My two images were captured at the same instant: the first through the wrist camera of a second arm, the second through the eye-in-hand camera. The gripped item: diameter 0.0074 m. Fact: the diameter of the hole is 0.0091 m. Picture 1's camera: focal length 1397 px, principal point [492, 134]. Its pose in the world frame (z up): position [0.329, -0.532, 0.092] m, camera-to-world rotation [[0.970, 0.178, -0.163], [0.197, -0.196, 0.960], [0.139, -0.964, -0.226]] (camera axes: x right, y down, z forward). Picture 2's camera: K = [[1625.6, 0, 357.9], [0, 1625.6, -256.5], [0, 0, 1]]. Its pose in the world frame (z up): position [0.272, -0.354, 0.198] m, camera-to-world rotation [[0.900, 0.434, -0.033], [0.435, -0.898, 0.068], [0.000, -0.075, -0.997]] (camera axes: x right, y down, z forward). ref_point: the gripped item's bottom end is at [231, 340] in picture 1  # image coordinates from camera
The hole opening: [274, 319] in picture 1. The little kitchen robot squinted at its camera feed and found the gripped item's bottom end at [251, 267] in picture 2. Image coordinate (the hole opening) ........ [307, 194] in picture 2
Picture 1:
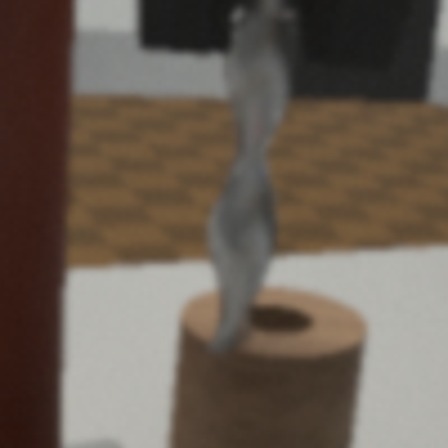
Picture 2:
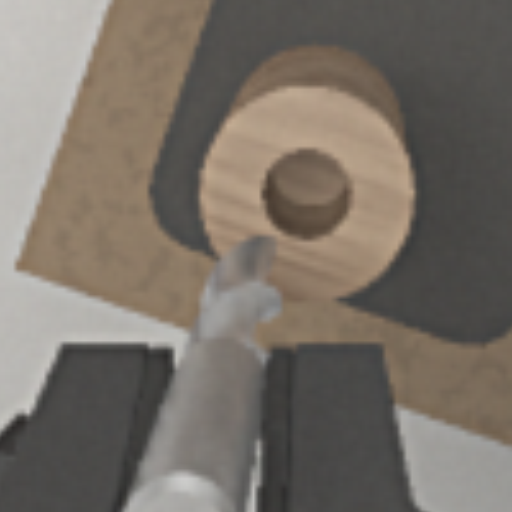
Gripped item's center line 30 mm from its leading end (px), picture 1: [258, 75]
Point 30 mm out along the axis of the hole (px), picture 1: [302, 66]
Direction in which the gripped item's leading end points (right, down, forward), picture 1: [-0.14, 0.96, 0.23]
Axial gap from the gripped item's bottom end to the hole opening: 0 mm
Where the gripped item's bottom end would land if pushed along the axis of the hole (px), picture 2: [251, 266]
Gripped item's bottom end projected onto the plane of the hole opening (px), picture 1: [231, 341]
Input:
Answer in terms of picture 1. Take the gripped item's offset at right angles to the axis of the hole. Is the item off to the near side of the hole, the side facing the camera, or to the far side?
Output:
near
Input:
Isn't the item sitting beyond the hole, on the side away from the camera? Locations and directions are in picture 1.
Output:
No
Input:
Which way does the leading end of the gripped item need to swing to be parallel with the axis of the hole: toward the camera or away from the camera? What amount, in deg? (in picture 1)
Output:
0°
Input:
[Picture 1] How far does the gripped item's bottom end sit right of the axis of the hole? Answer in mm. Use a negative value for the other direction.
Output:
-5
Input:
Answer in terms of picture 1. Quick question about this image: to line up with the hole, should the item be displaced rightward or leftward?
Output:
It should be displaced rightward.
